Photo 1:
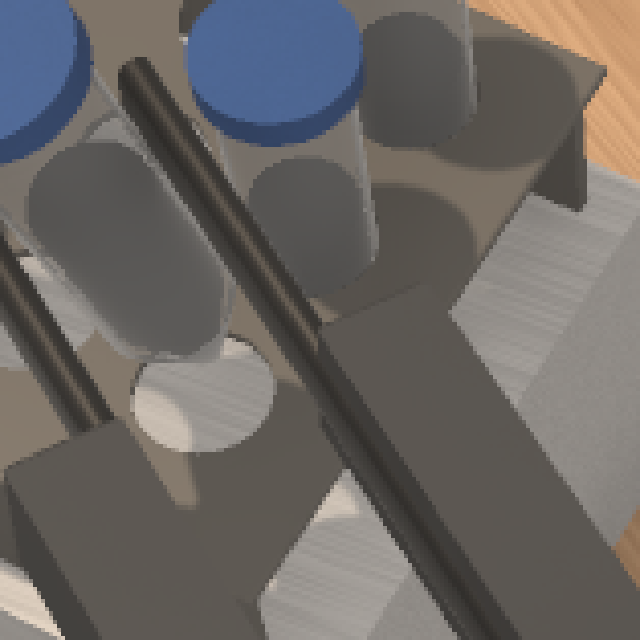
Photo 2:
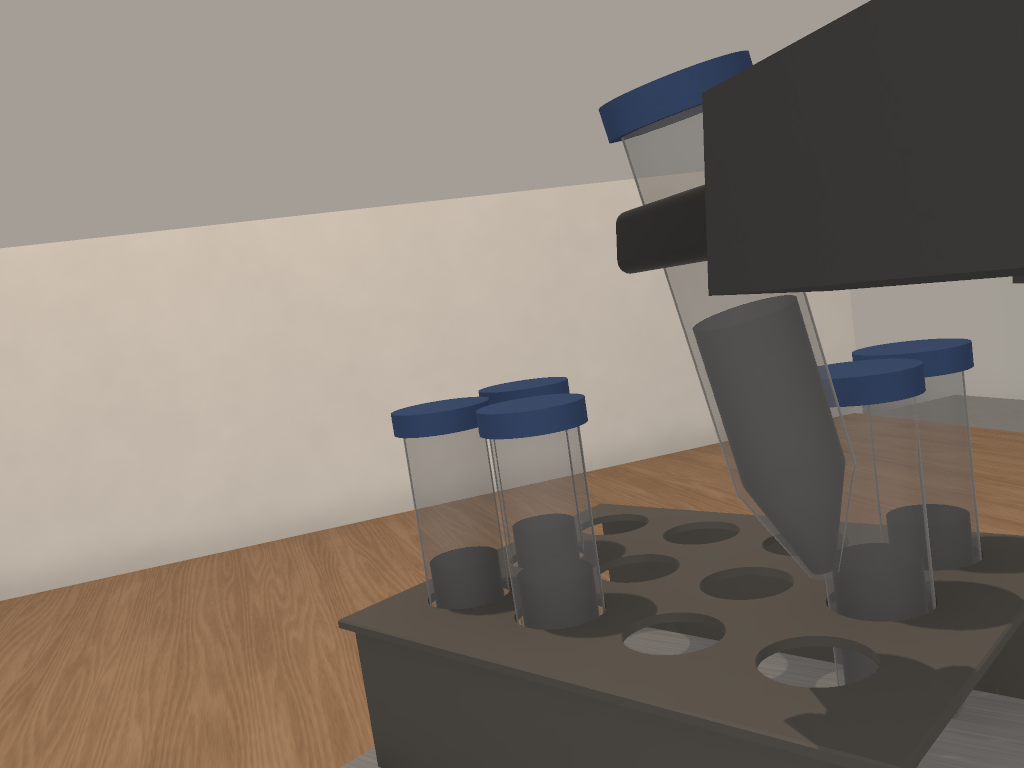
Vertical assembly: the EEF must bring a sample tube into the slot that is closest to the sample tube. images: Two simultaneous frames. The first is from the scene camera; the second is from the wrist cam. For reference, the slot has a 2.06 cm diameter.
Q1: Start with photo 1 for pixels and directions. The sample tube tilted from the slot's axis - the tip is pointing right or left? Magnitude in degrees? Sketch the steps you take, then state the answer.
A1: Tip at (206, 347)
50 mm back along its center line: (80, 186)
If it were straight, that would be at (151, 143)
The difference has a component of 80.2 px left
At about 8.21 px/mm, that's 80.2 / 8.21 = 9.8 mm
Its back end leans asin(9.8 / 50) = 11° that way, so its tip points right
Final answer: Right, 11°
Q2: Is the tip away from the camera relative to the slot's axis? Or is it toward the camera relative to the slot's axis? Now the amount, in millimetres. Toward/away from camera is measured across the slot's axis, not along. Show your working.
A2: Photo 1: tip at (206, 347), slot at (202, 390)
Photo 2: tip at (824, 572), slot at (815, 660)
Let g be the gap along the axis, d the offset away from photo 1's camera, and s the offset to the right in photo 1
s ≈ 2.0 mm
In photo 1 it looks 5.6 mm out along the axis: 0.51 g + 0.86 d = 5.6
In photo 2 it looks 14.0 mm out along the axis: 0.91 g + 0.4 d + 0.13 s = 14.0
Solving: g = 16.6 mm, d = -3.3 mm
Final answer: Toward, 3.3 mm
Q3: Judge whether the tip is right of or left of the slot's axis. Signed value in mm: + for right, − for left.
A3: +2.0
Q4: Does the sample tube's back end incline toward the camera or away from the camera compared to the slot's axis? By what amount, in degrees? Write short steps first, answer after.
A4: Tip at (206, 347)
50 mm back along its center line: (80, 186)
If it were straight, that would be at (151, 143)
The difference has a component of 20.0 px toward the camera
At about 6.66 px/mm, that's 20.0 / 6.66 = 3.0 mm
Its back end leans asin(3.0 / 50) = 3° that way, so its tip points away from the camera
Final answer: Toward, 3°
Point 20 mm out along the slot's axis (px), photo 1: (183, 318)
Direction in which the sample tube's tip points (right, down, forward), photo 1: [0.14, 0.37, 0.92]
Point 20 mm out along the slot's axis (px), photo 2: (802, 549)
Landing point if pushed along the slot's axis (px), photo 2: (834, 666)
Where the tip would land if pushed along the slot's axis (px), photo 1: (222, 406)
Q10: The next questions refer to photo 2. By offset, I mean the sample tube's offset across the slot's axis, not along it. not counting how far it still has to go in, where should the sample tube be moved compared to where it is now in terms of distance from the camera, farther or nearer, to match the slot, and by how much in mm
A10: farther, 2.5 mm
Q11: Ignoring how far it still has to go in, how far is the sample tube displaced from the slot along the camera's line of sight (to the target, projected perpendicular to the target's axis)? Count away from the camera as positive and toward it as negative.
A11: -2.5 mm
